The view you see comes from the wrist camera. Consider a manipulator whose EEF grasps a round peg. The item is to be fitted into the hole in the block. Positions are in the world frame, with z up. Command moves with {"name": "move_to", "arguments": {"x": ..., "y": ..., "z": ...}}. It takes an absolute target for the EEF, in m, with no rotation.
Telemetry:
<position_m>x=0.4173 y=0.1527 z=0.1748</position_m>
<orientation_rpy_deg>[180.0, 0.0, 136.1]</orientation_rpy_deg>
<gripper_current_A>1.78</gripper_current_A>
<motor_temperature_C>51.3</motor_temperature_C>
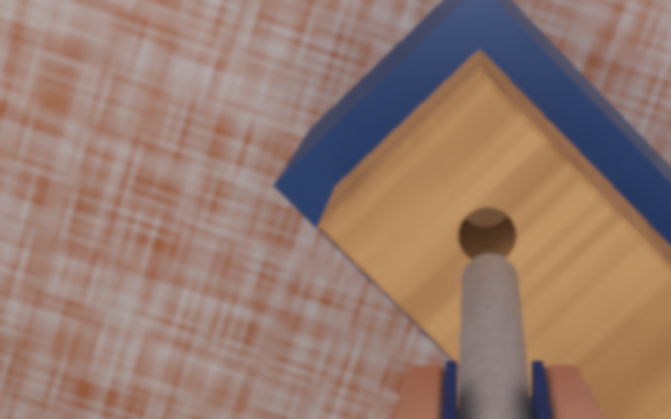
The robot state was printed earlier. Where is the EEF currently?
x=0.4173 y=0.1527 z=0.1748
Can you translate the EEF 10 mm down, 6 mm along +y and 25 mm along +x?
{"name": "move_to", "arguments": {"x": 0.4423, "y": 0.1587, "z": 0.1648}}
